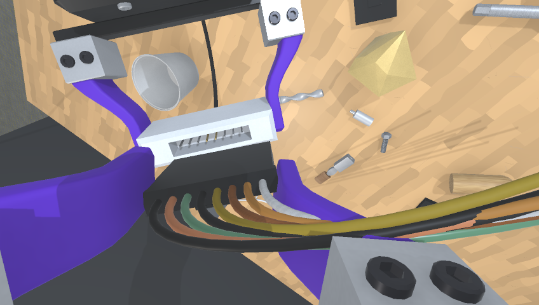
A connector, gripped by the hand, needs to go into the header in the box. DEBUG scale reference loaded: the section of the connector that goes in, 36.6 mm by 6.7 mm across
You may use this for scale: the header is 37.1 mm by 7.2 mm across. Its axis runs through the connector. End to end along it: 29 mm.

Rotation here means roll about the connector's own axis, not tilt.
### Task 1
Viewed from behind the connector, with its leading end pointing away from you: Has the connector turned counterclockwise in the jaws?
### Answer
Yes
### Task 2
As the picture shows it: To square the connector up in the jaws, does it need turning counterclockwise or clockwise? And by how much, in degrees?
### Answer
Clockwise, 17°
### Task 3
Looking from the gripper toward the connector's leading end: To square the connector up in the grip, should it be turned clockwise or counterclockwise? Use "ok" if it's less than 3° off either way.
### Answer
Clockwise
